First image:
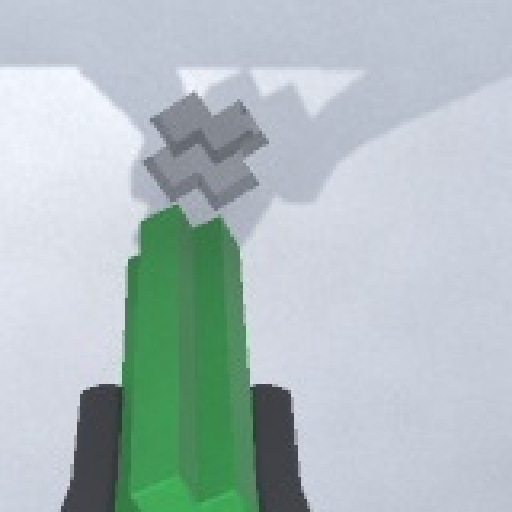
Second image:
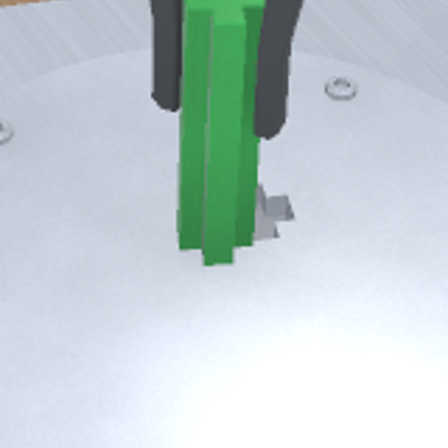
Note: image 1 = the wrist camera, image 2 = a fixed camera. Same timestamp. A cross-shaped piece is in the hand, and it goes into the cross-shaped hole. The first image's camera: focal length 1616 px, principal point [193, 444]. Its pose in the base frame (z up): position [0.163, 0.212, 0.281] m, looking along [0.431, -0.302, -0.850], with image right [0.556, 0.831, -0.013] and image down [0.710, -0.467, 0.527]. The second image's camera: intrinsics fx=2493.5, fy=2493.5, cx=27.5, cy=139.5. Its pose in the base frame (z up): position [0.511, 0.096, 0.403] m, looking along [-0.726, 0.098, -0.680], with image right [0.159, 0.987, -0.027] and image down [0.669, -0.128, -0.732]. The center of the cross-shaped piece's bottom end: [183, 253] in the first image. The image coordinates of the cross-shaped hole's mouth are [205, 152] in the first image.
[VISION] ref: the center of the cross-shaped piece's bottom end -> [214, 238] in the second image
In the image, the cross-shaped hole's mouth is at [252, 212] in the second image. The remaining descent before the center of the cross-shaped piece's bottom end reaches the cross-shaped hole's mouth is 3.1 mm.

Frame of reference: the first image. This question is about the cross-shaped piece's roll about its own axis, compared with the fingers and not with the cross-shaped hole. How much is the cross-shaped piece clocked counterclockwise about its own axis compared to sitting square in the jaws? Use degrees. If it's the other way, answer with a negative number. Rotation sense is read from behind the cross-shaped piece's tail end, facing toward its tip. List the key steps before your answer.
Across its tip, its midline runs from [137, 274] to [230, 231]
Square in the fingers, that would run from [131, 253] to [236, 252]
So it's rolled about 28° counterclockwise
Answer: 28

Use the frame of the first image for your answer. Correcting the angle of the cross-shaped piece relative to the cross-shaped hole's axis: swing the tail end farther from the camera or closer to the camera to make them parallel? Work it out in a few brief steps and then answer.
If it were straight, the cross-shaped piece would be seen about 25° from end-on
It's seen about 27° from end-on
Its tail end leans 27 - 25 = 2° farther from the camera, so its tip points closer to the camera
Answer: Closer

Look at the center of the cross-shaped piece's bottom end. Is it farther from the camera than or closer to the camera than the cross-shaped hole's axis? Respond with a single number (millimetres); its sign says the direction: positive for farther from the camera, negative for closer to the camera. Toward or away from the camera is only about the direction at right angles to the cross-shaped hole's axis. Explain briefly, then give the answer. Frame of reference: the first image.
The first image: tip at [183, 253], cross-shaped hole at [205, 152]
The second image: tip at [214, 238], cross-shaped hole at [252, 212]
Let g be the gap along the axis, d the offset away from the first image's camera, and s the offset to the right in the first image
s ≈ -2.1 mm
In the first image it looks 11.6 mm out along the axis: 0.37 g + 0.93 d + 0.01 s = 11.6
In the second image it looks -4.7 mm out along the axis: 0.71 g - 0.66 d - 0.25 s = -4.7
Solving: g = 3.1 mm, d = 11.3 mm
Answer: 11.3

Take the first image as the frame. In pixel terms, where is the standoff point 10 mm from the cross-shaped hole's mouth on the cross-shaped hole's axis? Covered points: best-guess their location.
[204, 186]

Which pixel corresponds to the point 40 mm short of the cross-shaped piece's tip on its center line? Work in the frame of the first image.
[185, 446]

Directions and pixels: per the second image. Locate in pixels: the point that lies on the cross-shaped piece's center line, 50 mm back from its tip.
[224, 16]

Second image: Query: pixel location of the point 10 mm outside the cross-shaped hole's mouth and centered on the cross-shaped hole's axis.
[254, 169]

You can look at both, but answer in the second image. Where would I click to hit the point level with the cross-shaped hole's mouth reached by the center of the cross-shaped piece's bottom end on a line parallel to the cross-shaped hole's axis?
[214, 251]

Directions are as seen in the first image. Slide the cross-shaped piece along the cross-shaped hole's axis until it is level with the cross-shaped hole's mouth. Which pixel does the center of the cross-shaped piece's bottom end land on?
[184, 241]

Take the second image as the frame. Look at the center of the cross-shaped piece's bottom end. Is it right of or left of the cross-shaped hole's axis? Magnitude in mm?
Left, 6.1 mm

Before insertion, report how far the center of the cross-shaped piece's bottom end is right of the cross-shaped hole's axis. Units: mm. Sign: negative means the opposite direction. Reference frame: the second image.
-6.1
